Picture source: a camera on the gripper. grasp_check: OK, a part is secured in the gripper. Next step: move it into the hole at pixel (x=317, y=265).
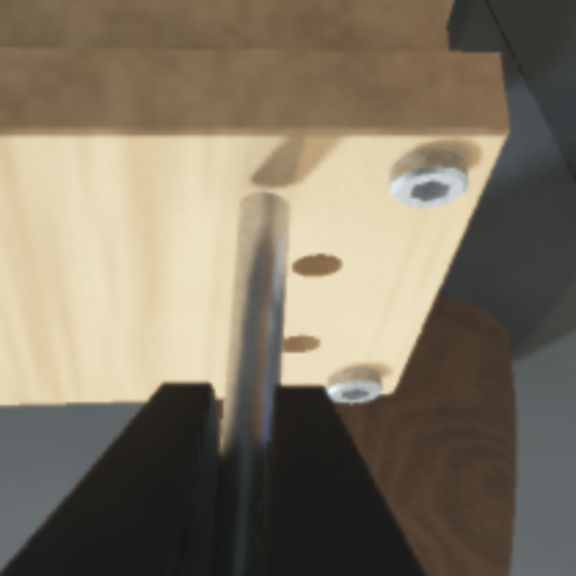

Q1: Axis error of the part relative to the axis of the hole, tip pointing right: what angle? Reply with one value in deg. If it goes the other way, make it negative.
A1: +6
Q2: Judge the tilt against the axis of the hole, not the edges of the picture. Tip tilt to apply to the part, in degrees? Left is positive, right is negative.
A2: +6°
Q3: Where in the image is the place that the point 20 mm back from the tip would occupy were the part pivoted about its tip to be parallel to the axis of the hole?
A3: [280, 443]
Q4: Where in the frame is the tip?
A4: [265, 208]
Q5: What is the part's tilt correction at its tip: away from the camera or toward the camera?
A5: The tip needs 9° toward the camera.
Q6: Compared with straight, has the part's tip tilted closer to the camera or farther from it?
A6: Farther from the camera.
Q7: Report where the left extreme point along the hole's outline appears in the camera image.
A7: [291, 267]
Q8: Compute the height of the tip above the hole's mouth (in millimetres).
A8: 1.8
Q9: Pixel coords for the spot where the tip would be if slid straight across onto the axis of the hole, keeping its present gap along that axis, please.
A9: [318, 283]
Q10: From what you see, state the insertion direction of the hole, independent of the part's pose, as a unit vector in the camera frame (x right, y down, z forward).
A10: [-0.08, -0.95, 0.31]
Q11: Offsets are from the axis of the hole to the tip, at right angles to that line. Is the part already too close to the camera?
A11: Yes
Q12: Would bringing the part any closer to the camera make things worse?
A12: Yes
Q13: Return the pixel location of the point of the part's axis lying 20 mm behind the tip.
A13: [250, 427]
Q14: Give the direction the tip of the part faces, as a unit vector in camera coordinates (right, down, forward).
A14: [0.02, -0.89, 0.46]
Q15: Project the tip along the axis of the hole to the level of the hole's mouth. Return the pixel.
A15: [263, 188]
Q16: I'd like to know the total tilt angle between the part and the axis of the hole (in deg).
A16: 11
